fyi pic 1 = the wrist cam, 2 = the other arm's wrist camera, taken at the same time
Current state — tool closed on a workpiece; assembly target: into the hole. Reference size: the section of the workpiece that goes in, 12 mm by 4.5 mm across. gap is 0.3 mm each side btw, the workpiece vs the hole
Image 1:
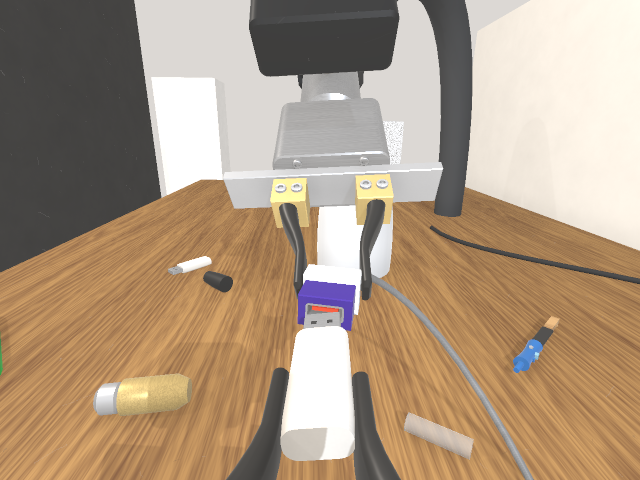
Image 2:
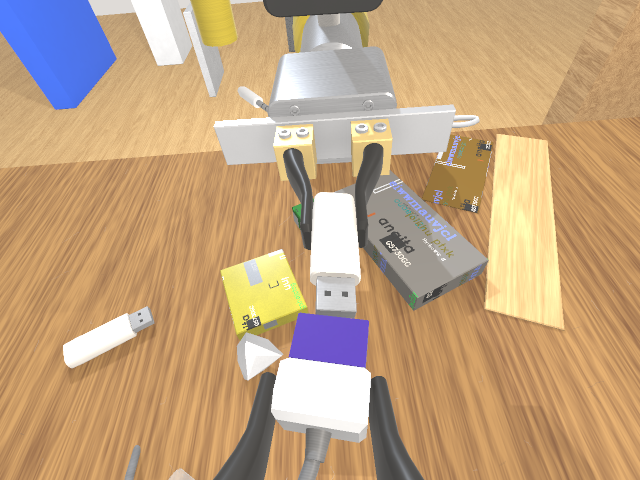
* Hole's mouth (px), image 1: (324, 313)
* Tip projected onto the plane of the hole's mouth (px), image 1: (324, 313)
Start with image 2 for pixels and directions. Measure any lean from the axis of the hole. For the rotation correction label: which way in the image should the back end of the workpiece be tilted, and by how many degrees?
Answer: Right, 9°
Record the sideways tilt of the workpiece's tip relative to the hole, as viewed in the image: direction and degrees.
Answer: Right, 9°
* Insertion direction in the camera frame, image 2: [-0.16, 0.77, -0.62]
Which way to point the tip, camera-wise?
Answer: Away from the camera.
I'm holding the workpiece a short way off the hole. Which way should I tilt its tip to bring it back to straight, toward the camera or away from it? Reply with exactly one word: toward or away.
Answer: away
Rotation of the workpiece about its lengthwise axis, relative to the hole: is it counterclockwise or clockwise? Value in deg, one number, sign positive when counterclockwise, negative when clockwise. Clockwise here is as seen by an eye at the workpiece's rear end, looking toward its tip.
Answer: 9
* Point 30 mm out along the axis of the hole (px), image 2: (346, 245)
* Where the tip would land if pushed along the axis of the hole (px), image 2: (334, 325)
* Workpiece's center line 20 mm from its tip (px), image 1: (321, 355)
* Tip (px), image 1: (322, 318)
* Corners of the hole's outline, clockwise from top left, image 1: (307, 304), (342, 309), (341, 321), (307, 317)
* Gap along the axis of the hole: 0.004 m
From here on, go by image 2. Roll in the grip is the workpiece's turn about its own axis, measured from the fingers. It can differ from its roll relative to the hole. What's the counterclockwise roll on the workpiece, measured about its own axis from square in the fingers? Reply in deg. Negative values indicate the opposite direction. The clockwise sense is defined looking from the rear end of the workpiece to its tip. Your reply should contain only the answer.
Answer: 9
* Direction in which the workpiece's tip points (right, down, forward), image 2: [-0.02, 0.76, -0.65]
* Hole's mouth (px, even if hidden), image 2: (334, 325)
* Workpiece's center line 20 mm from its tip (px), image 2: (334, 260)
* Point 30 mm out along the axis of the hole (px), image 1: (306, 367)
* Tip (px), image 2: (335, 314)
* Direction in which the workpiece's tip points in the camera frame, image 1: [0.03, -0.31, 0.95]
